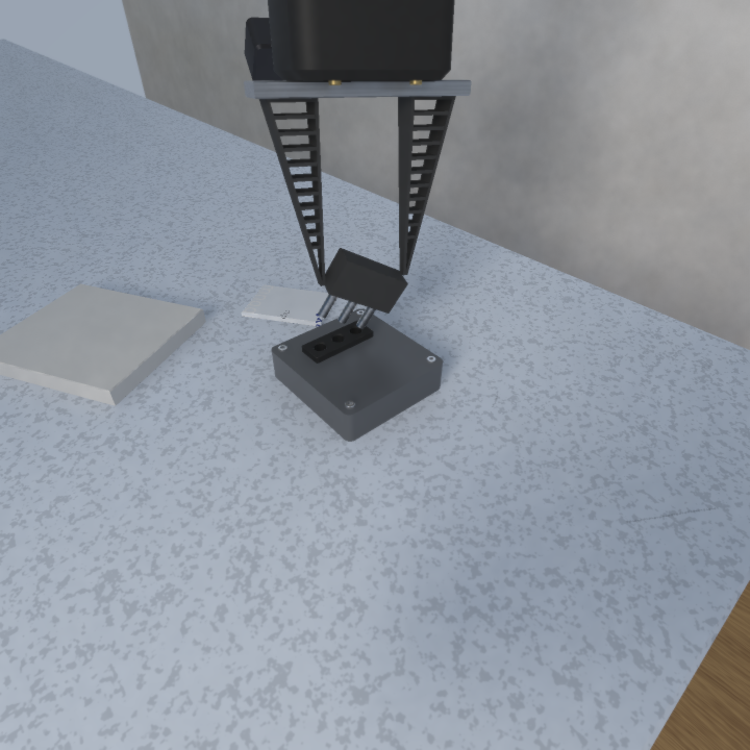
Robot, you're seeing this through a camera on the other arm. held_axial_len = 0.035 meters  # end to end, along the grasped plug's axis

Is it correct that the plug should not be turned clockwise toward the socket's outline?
Yes

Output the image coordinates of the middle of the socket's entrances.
x=338, y=337

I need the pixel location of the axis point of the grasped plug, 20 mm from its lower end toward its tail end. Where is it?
x=360, y=290

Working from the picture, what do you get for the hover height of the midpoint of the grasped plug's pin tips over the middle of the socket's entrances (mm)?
10.9 mm

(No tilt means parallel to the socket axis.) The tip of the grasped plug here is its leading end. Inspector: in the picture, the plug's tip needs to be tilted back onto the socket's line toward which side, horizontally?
Right

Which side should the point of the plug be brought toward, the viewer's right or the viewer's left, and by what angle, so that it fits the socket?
The viewer's right, 30°

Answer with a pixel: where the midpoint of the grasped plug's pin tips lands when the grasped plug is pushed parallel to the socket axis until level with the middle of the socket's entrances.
x=342, y=337

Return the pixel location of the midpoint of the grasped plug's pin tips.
x=341, y=320

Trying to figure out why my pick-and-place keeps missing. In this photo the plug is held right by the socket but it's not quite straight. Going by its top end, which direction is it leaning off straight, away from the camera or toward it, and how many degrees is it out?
Away from the camera, 4°

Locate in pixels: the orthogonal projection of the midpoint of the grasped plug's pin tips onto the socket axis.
x=337, y=320

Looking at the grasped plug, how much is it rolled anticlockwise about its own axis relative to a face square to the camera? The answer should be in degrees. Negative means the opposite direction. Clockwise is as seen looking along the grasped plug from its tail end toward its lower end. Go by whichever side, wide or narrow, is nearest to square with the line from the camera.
33

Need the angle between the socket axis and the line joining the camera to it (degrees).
55°

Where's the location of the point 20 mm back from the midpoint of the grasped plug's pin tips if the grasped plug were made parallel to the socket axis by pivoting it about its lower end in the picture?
x=340, y=287
